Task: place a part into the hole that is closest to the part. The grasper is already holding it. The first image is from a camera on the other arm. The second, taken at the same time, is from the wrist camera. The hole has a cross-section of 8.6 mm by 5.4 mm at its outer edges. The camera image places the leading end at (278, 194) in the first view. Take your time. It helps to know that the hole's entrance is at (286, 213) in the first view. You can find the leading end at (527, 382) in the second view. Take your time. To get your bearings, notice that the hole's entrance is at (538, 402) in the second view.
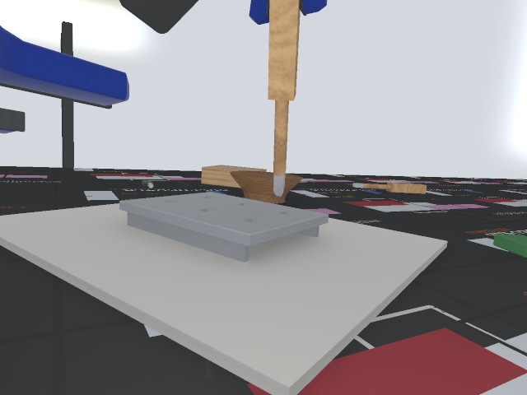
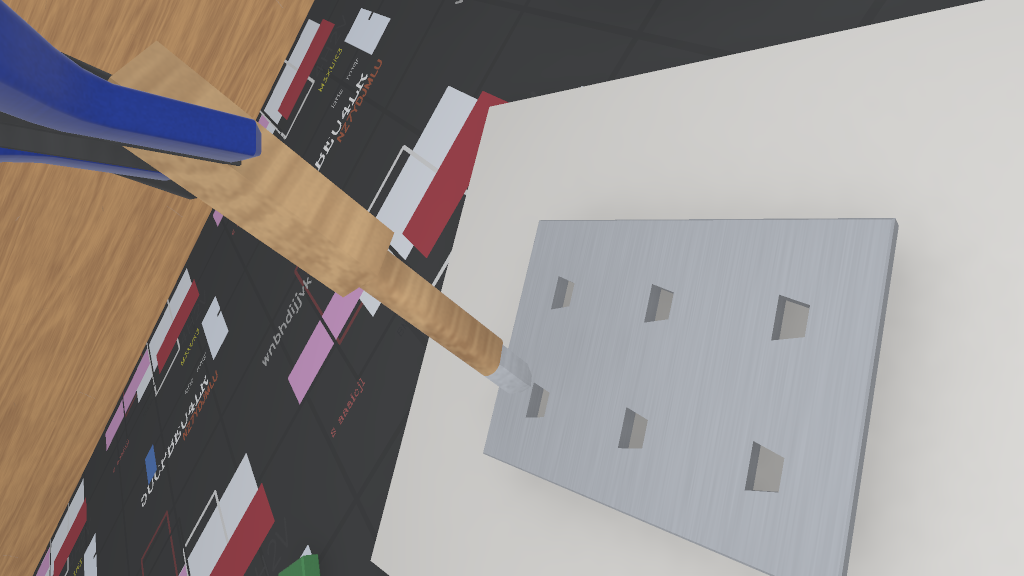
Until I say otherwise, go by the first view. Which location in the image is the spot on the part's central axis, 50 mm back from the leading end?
(282, 83)
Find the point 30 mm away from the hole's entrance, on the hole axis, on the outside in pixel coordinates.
(292, 148)
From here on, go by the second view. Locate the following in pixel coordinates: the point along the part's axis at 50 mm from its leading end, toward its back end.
(346, 247)
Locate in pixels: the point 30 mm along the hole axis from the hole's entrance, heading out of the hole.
(444, 385)
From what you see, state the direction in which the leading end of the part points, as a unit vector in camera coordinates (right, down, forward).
[0.65, 0.56, 0.51]
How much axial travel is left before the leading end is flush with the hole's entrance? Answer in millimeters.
8.8 mm
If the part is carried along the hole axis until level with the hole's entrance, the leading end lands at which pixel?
(550, 387)
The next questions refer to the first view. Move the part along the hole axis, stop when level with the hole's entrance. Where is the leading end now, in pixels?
(277, 213)
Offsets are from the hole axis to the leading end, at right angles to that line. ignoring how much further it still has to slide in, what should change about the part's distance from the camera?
make it farther
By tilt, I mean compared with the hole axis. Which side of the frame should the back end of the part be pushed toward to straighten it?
Right
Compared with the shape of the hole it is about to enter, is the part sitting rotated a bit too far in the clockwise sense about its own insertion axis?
No
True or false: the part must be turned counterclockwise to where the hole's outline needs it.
False
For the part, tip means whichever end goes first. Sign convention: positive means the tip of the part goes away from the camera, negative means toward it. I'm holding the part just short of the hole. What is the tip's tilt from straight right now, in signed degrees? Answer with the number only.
21
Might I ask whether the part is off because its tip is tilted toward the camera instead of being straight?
No
